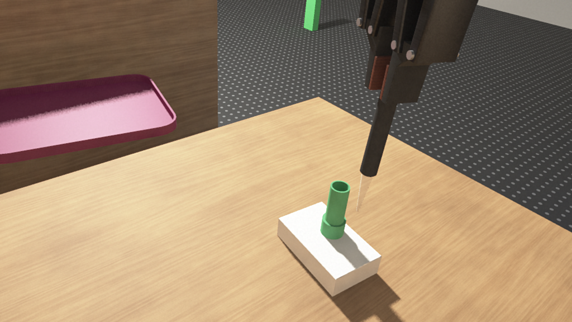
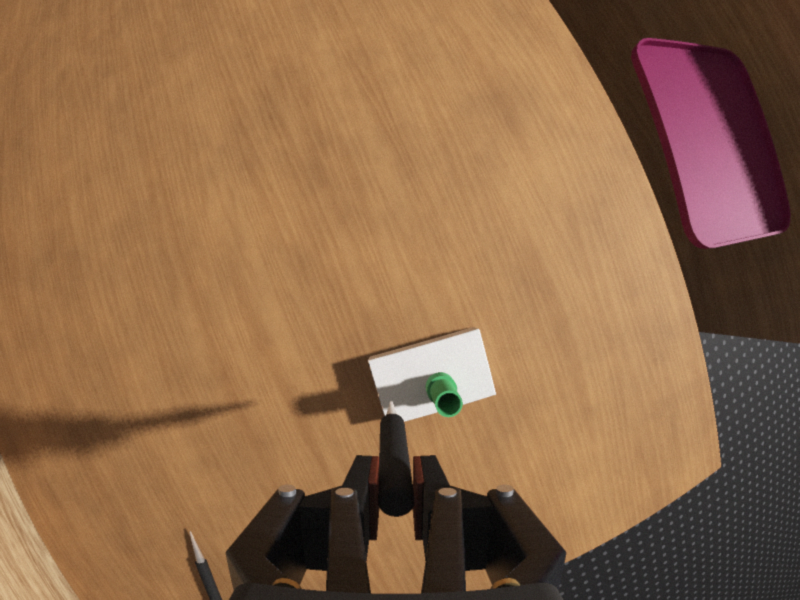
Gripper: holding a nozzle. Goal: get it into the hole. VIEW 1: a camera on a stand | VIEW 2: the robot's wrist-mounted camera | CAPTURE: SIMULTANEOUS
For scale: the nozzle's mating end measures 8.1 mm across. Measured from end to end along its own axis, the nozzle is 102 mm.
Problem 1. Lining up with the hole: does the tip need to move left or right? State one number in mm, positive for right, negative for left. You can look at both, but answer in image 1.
-16
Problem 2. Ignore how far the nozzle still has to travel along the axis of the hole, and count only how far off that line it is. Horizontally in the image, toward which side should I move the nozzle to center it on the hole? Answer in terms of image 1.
The left.
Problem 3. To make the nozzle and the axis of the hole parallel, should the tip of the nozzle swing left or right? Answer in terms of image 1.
Right
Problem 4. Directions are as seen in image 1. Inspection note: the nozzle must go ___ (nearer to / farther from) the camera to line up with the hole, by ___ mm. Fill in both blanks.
Farther from, 28 mm
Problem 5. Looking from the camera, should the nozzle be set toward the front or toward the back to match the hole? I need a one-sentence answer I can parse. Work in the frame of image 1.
It should be set toward the back.
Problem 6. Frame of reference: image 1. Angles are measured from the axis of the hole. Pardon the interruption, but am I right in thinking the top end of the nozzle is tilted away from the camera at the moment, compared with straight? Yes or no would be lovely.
Yes
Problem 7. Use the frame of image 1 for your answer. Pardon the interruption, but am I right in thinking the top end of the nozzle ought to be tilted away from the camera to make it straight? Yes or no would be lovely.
No
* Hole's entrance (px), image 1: (340, 186)
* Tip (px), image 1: (357, 211)
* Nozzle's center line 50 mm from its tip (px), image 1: (374, 149)
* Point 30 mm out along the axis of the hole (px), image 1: (346, 153)
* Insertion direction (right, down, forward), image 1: [-0.08, 0.84, 0.54]
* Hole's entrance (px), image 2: (449, 404)
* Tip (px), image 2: (391, 402)
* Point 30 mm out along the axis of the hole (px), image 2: (456, 419)
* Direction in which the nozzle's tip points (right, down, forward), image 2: [-0.03, -0.07, 1.00]
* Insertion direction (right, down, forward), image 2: [0.00, 0.00, 1.00]
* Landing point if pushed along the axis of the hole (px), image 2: (391, 401)
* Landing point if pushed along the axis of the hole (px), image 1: (356, 213)
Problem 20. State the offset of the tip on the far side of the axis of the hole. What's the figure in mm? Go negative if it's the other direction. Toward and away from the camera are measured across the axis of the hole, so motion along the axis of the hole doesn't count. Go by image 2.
-9
